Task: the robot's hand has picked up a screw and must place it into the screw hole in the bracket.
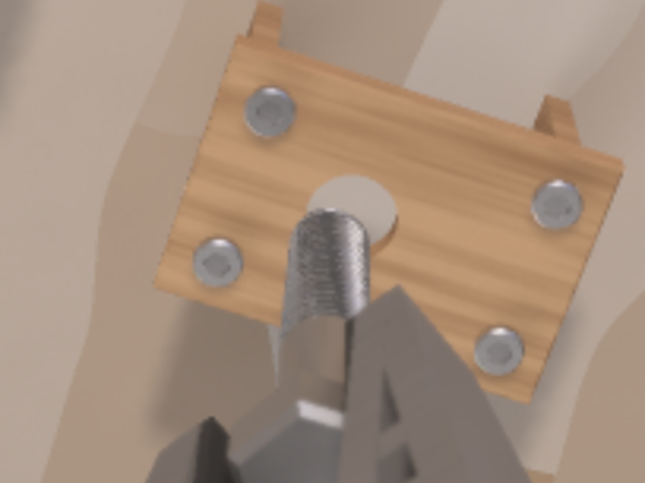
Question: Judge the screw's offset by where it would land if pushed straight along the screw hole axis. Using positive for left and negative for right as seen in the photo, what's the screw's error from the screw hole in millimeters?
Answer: +2 mm

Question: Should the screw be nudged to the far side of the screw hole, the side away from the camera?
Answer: Yes

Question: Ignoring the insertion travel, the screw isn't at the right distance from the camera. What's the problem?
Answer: It's too close to the camera.

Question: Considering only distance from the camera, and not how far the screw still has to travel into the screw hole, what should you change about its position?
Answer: Move it farther from the camera
